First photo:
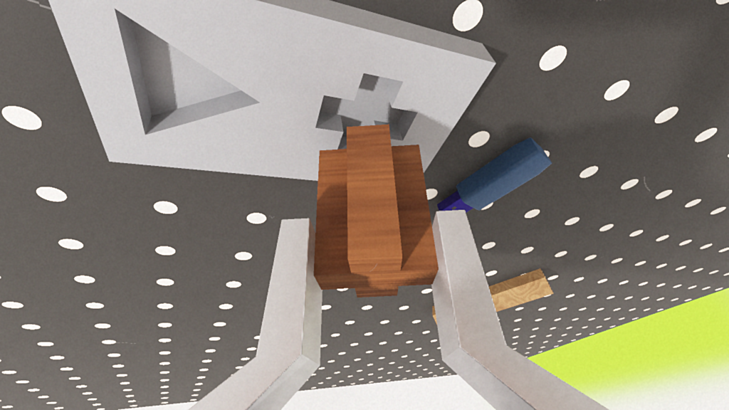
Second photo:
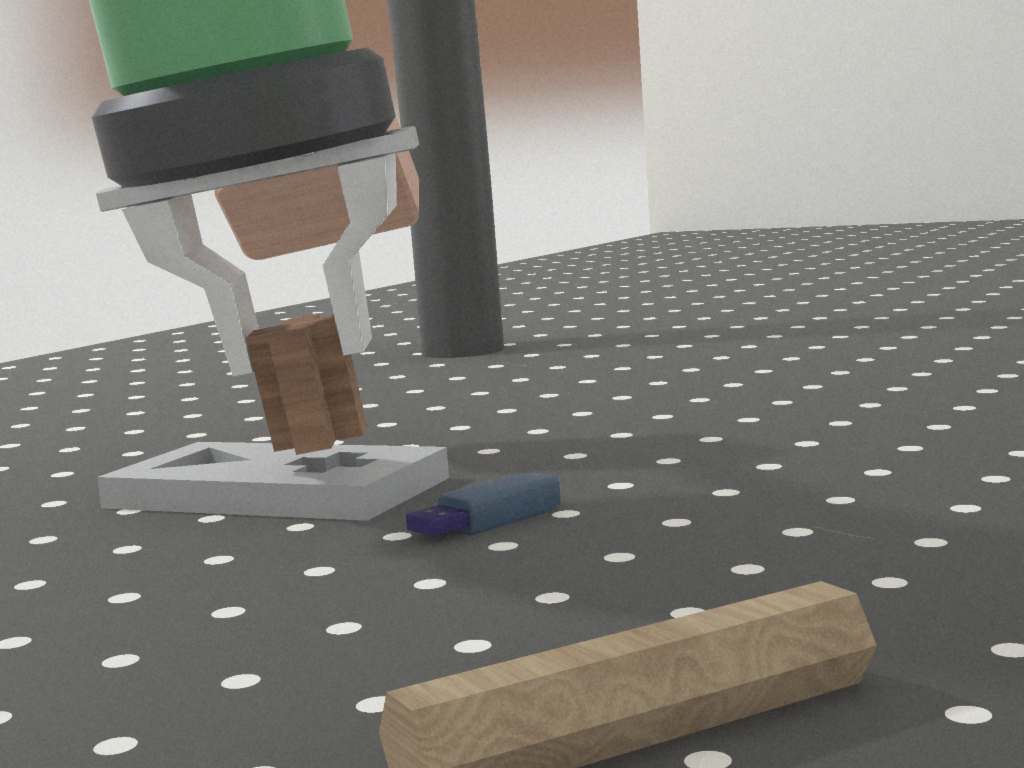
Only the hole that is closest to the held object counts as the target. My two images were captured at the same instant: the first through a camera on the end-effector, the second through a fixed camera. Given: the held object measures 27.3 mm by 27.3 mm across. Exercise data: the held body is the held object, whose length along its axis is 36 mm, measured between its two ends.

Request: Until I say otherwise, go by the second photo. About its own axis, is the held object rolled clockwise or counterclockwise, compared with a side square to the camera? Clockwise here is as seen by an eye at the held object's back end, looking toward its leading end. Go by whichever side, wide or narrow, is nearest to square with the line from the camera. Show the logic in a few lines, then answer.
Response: Across its leading end, its midline runs from (277, 447) to (365, 430)
Square to the camera, that would run from (276, 449) to (365, 428)
So it's rolled about 13° clockwise
Answer: Clockwise

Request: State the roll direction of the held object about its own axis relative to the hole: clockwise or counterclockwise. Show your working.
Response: Across its leading end, its midline runs from (277, 447) to (365, 430)
Matched to the hole, that would run from (283, 441) to (359, 435)
So it's rolled about 21° counterclockwise
Answer: Counterclockwise

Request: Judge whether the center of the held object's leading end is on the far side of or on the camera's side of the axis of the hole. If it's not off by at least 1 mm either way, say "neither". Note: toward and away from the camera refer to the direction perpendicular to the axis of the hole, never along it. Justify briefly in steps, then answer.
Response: The second photo: leading end at (321, 438), hole at (331, 462)
The first photo: leading end at (369, 159), hole at (366, 120)
Let g be the gap along the axis, d the offset away from the second photo's camera, and s the offset to the right in the second photo
s ≈ -2.3 mm
In the second photo it looks 7.2 mm out along the axis: 0.98 g + 0.2 d = 7.2
In the first photo it looks 10.9 mm out along the axis: 0.65 g - 0.76 d - 0.04 s = 10.9
Solving: g = 8.7 mm, d = -6.8 mm
Answer: Camera's side

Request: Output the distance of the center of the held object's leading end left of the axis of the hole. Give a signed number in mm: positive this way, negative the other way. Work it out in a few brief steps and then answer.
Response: Leading end at (321, 438), hole at (331, 462)
Gap along the axis ≈ 8.8 mm
Pushed straight in, it lands at (323, 467)
Its miss has a component of 7.5 px left
Scale that way ≈ 3.31 px/mm
Offset = 7.5 / 3.31 = 2.3 mm
Answer: +2.3

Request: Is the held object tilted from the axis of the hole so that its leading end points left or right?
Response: Right

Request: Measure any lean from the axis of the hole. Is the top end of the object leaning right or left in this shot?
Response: Left.

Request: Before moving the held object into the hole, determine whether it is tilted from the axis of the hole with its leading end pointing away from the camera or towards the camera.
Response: Away

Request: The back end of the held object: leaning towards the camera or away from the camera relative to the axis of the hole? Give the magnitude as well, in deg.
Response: Towards, 3°
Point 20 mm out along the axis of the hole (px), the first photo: (379, 171)
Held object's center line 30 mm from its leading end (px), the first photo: (375, 257)
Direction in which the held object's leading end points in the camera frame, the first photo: [-0.03, -0.85, 0.52]
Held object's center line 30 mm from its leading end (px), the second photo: (298, 343)
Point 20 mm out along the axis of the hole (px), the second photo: (325, 398)
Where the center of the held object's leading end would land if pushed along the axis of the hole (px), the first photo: (365, 139)

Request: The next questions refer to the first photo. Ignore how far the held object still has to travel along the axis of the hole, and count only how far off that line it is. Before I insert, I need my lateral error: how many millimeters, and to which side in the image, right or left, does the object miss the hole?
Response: 1.8 mm, left

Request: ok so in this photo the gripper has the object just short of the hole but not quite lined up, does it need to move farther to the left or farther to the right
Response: farther to the right
